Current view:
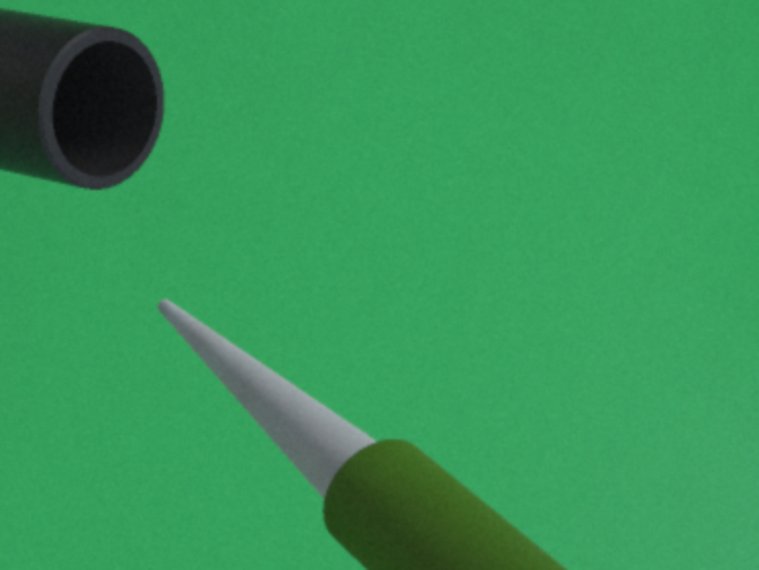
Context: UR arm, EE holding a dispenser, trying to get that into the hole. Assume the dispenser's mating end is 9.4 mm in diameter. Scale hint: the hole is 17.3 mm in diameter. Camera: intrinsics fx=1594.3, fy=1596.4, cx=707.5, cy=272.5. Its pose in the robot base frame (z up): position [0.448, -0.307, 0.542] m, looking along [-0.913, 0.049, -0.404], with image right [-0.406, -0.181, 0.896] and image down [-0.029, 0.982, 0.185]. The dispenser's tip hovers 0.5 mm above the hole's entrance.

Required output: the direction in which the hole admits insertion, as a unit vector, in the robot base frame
[0.00, 0.00, -1.00]

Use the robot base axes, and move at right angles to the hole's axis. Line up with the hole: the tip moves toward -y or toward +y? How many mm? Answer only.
-y, 25.1 mm

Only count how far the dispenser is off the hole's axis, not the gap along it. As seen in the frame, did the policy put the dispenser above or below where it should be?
Below

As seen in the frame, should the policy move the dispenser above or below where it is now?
Above

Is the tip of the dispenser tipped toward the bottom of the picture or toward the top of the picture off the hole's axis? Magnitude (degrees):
up, 14°

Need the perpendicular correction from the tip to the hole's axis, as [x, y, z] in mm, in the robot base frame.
[15.4, -25.1, 0.0]

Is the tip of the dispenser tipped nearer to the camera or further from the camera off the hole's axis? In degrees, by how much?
further, 18°

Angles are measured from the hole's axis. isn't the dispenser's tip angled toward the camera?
no

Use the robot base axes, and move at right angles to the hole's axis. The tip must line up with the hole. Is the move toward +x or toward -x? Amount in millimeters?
+x, 15.4 mm

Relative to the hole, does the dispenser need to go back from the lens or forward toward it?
Forward toward the lens, 17.8 mm.

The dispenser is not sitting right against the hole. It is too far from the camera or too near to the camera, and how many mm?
Too far from the camera, by 17.8 mm.
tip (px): (164, 305)
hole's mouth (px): (106, 109)
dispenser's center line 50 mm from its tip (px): (351, 471)
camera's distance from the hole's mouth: 21.7 cm
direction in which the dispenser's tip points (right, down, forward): [-0.66, -0.37, 0.66]
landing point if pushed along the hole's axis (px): (161, 305)
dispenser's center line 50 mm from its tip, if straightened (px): (471, 384)
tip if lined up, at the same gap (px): (109, 109)
